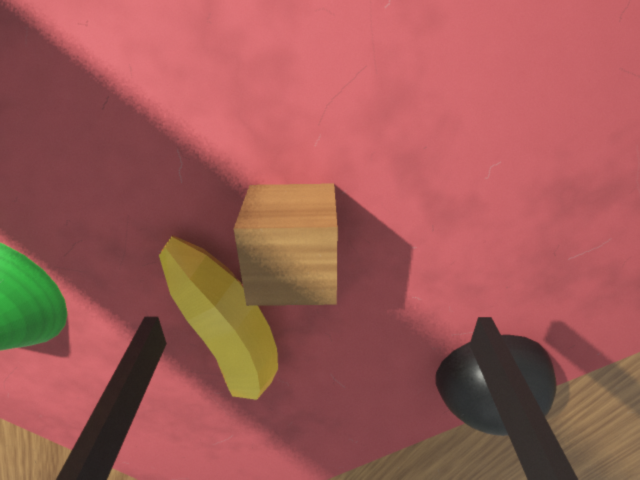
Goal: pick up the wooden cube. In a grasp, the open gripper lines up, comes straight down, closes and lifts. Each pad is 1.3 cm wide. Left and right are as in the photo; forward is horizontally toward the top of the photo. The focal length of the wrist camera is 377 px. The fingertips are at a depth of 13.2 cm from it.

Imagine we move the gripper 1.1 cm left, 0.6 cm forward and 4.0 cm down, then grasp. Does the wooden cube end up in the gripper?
Yes.
